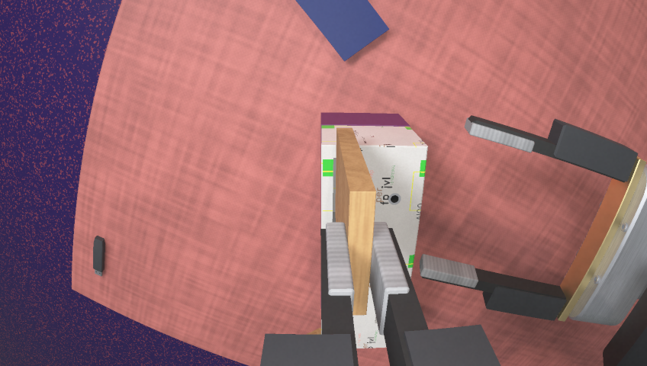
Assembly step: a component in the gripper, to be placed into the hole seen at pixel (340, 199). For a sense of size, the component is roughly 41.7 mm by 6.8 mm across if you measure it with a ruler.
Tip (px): (343, 172)
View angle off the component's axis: 20.6°
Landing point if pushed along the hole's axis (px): (342, 167)
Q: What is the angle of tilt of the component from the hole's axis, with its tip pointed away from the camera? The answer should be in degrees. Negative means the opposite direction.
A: 0.2
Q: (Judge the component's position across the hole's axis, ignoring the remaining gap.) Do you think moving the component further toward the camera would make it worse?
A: Yes
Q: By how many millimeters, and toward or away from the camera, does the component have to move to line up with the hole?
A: 16.2 mm away from the camera.
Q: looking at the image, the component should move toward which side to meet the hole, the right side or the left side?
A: the left side
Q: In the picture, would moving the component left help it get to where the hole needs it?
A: Yes
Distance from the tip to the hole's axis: 0.0164 m
